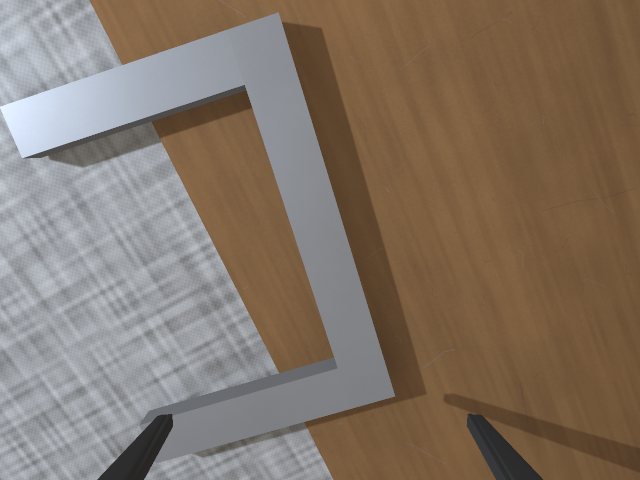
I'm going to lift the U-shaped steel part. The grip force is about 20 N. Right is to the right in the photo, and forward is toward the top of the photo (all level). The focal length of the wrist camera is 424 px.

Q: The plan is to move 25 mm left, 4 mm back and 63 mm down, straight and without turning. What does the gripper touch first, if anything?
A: The U-shaped steel part
